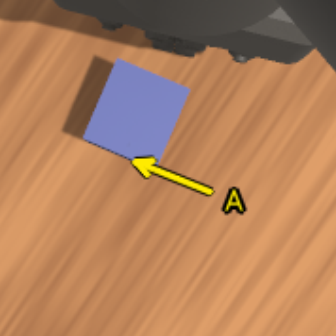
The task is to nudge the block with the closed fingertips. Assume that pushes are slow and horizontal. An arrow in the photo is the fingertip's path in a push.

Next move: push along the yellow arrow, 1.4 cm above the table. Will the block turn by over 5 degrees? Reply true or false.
true

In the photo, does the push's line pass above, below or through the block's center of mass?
Below it

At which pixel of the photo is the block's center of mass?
(136, 116)

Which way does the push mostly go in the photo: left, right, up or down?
left
